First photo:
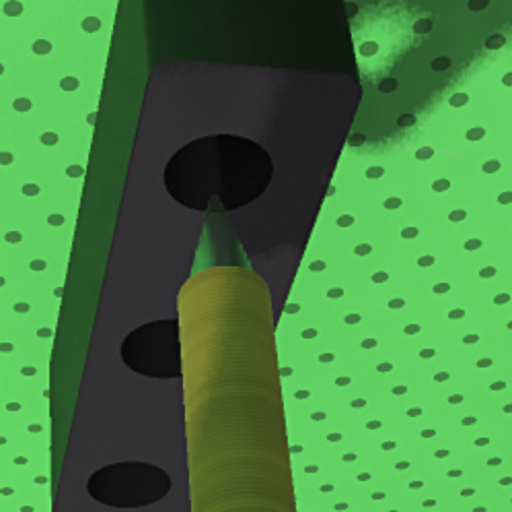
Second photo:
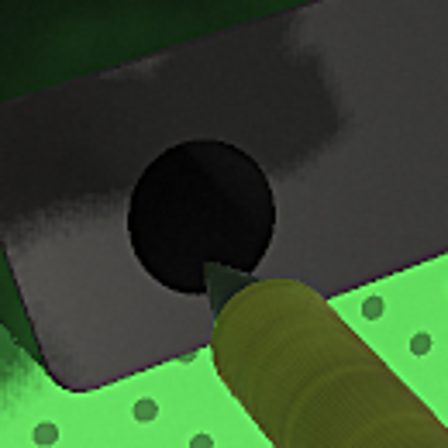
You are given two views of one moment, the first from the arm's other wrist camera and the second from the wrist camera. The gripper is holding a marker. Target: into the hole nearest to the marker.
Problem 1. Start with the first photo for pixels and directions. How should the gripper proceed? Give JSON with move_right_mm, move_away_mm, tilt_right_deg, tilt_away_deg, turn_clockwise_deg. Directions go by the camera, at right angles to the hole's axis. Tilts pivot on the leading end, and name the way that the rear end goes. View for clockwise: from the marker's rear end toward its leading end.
{"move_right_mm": 0.9, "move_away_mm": 3.2, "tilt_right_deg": 0, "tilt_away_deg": 4, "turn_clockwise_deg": 0}
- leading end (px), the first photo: (214, 197)
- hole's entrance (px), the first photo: (218, 174)
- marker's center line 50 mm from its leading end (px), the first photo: (242, 492)
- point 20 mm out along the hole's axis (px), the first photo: (230, 282)
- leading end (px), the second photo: (208, 267)
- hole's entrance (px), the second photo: (203, 218)
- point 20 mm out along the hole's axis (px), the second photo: (281, 279)
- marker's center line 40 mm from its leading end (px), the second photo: (357, 437)
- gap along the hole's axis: 7.5 mm
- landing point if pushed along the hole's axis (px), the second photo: (181, 245)
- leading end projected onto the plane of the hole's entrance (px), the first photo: (210, 158)
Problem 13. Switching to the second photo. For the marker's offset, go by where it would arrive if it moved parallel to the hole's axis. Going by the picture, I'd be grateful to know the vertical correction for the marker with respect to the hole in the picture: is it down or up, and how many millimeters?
Up, 2.2 mm
